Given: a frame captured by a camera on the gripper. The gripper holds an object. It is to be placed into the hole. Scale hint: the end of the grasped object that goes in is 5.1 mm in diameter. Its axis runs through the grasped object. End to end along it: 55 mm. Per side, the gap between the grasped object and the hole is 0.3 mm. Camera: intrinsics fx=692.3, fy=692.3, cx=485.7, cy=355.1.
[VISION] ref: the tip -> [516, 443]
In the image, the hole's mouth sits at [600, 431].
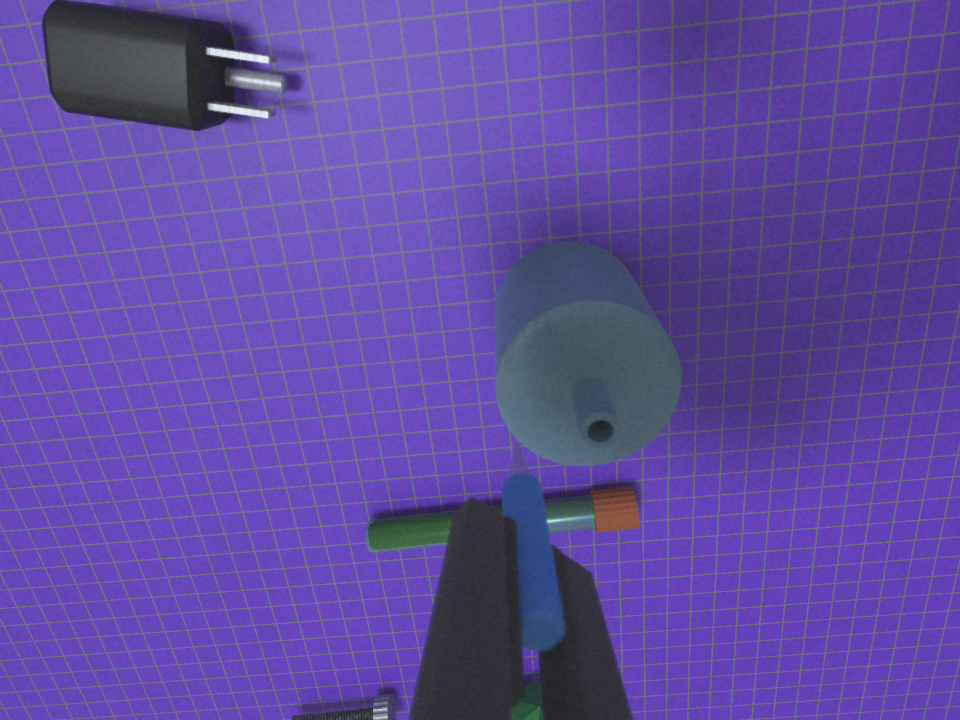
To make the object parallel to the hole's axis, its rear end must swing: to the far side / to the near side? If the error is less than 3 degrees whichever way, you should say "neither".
neither
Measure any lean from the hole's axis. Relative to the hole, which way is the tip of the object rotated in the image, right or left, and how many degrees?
Left, 2 degrees
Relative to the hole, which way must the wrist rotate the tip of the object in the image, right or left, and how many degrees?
Right, 2 degrees
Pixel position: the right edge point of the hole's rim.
[613, 429]
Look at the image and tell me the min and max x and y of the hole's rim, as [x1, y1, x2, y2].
[587, 420, 613, 442]
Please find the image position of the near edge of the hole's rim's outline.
[598, 420]
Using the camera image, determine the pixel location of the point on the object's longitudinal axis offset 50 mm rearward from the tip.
[535, 611]
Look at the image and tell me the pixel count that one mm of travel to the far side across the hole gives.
4.0
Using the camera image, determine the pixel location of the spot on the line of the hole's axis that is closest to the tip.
[601, 435]
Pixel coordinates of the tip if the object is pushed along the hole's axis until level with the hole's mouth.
[515, 440]
